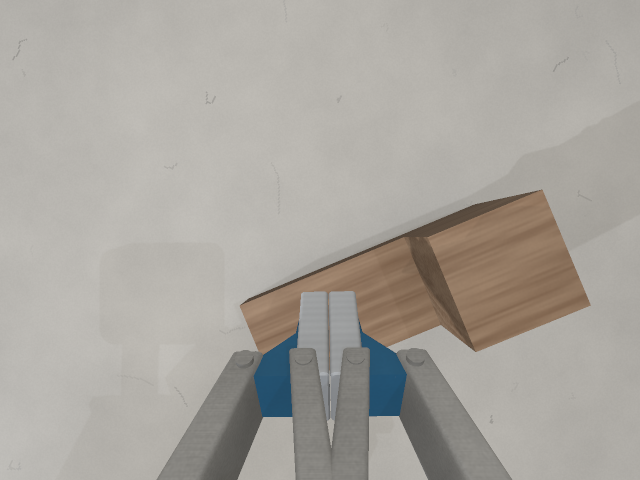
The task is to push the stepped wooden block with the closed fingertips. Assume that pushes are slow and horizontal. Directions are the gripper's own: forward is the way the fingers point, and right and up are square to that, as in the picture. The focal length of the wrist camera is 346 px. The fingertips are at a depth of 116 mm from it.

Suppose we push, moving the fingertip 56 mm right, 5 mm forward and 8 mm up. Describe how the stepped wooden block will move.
It slides along with almost no turn.

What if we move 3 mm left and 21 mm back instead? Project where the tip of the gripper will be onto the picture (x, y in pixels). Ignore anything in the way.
(319, 367)

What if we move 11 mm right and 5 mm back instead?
(361, 325)
